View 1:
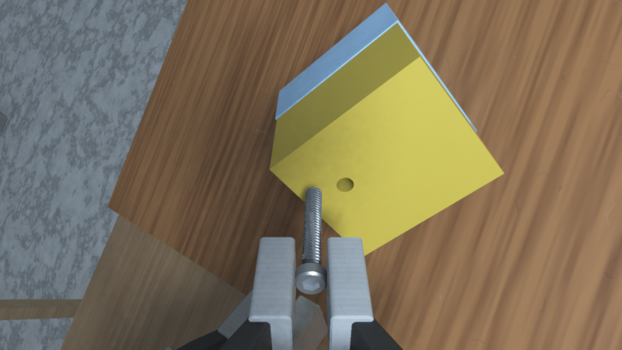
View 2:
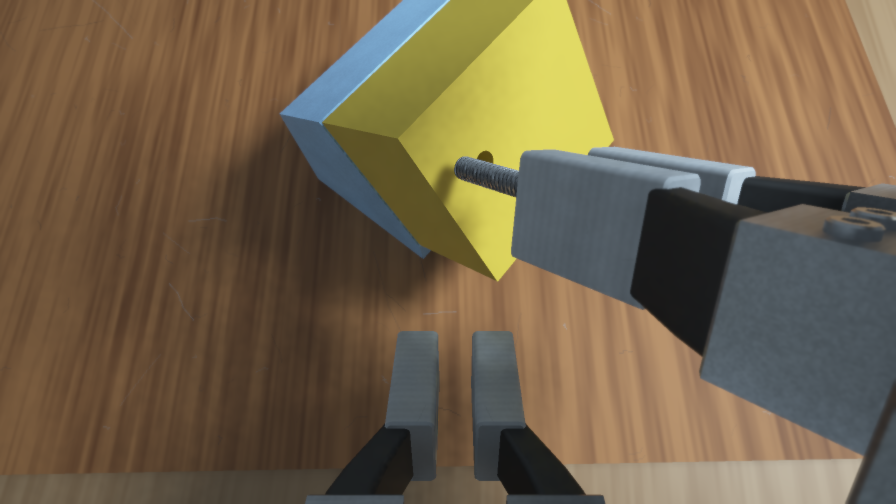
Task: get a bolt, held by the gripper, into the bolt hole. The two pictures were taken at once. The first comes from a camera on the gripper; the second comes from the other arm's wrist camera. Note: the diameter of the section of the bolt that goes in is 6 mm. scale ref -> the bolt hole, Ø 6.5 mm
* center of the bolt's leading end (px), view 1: (313, 192)
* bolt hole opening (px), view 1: (345, 184)
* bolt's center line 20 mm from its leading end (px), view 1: (312, 230)
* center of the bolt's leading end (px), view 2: (462, 167)
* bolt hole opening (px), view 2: (484, 162)
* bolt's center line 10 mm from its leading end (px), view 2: (488, 175)
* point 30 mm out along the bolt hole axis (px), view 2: (572, 182)
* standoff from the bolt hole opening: 4.9 mm
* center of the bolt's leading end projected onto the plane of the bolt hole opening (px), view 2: (450, 164)
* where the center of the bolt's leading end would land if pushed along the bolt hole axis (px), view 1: (313, 185)
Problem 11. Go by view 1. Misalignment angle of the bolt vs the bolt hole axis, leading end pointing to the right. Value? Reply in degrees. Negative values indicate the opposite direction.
2
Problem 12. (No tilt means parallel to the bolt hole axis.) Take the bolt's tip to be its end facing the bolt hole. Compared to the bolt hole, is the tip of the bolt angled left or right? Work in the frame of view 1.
Right.
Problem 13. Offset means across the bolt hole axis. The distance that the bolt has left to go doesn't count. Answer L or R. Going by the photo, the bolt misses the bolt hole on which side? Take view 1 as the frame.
L
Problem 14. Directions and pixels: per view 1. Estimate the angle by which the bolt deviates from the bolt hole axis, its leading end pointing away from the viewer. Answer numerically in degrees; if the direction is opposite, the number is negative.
-1
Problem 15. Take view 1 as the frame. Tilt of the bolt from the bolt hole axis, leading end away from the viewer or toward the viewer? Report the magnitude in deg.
1 deg toward
